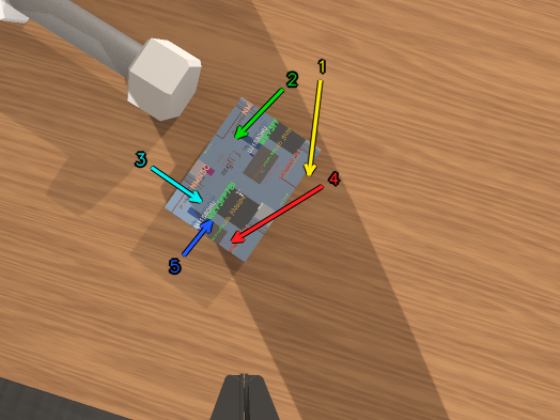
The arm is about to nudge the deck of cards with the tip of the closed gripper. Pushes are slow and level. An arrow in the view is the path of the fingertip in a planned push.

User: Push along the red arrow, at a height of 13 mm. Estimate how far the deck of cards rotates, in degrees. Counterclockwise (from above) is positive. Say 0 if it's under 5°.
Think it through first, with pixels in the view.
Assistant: The push goes from (321, 186) to (233, 240).
In the view, it goes mostly left.
The center of mass is at (242, 181).
The push's line passes below the center of mass.
Pushing left, below the center of mass, turns it clockwise.
Answer: -17
